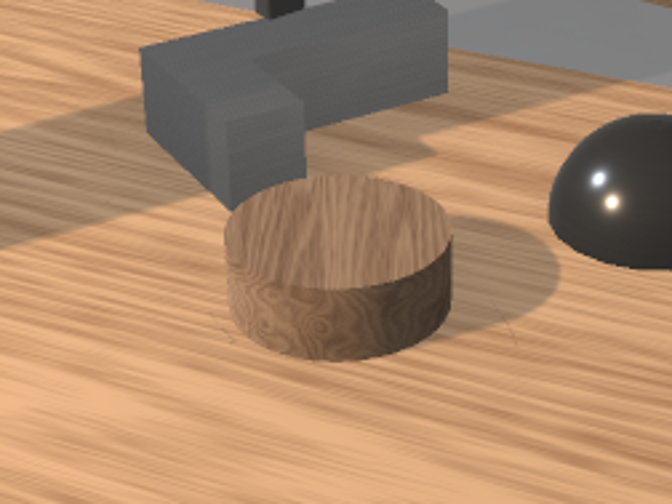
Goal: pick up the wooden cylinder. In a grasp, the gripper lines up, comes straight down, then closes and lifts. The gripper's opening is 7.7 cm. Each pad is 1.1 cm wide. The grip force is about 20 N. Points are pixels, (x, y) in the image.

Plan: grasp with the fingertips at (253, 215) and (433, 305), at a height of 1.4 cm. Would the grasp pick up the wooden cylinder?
Yes
